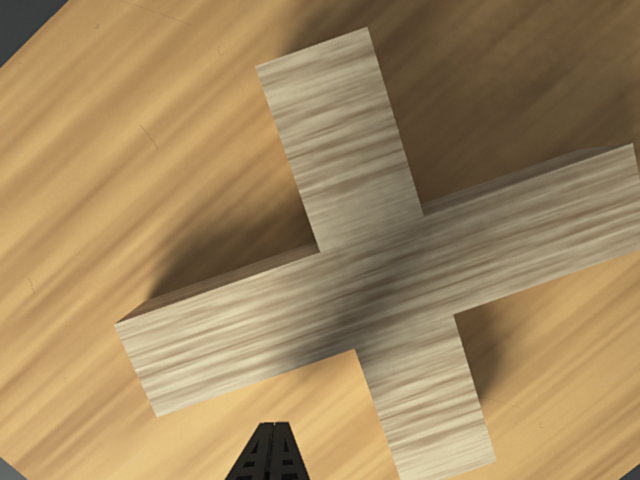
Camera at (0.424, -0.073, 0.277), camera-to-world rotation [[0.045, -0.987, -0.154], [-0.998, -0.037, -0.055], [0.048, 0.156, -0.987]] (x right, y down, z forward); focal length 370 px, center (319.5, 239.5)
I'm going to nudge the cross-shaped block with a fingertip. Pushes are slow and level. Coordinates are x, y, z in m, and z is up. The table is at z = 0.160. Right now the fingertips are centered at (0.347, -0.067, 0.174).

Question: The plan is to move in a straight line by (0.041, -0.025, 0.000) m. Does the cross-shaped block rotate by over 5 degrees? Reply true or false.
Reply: false

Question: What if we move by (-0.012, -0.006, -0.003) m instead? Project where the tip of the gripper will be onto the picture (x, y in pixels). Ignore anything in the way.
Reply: (294, 464)

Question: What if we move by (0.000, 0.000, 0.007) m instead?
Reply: (273, 452)
